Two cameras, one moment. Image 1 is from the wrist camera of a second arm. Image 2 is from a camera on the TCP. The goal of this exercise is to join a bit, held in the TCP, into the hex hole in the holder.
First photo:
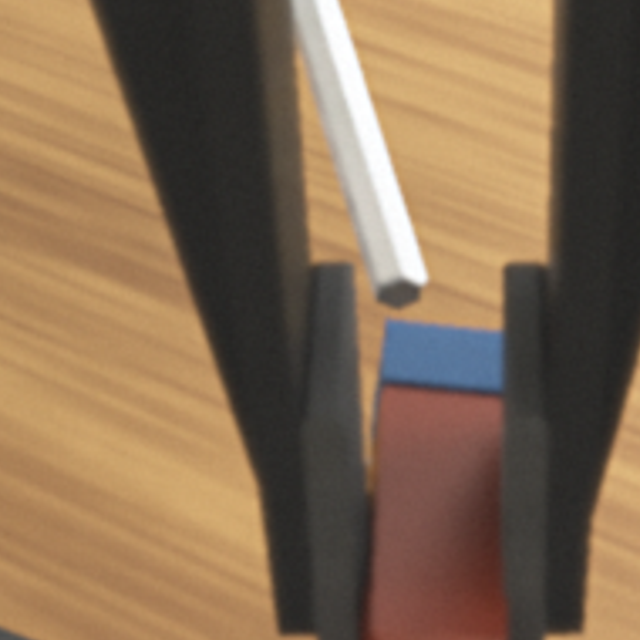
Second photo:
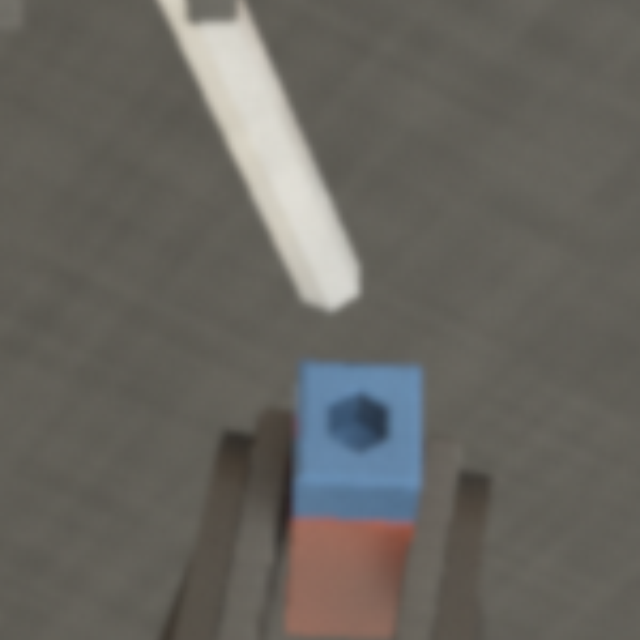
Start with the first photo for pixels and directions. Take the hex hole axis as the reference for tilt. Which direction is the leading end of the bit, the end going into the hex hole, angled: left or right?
right
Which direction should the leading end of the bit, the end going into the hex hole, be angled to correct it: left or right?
left
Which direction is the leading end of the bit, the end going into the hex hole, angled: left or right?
right
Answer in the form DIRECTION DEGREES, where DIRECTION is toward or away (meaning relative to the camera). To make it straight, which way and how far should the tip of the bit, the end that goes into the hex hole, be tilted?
toward 2
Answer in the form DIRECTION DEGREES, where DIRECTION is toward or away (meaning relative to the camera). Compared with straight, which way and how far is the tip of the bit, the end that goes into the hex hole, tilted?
away 2
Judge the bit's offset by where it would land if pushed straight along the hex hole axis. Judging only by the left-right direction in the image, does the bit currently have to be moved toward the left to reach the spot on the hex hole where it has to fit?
No
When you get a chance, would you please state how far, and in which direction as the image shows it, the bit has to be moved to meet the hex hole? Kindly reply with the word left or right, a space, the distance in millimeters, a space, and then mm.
right 2.4 mm
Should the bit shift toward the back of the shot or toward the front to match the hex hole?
Toward the front
